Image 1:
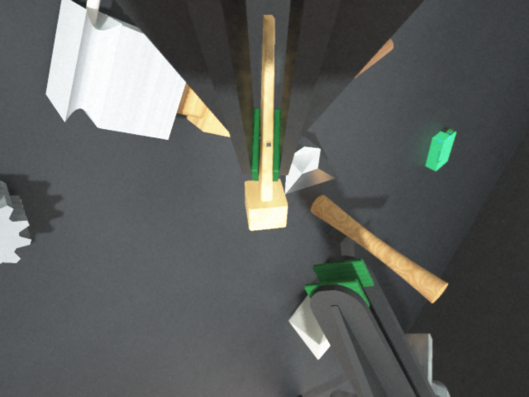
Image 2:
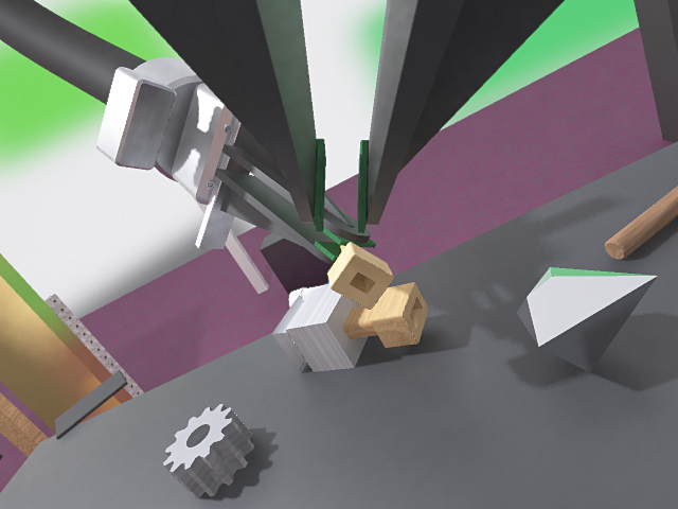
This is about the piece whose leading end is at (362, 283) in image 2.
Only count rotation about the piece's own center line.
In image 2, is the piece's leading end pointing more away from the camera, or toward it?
toward
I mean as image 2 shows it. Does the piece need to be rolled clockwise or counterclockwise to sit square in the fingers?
counterclockwise
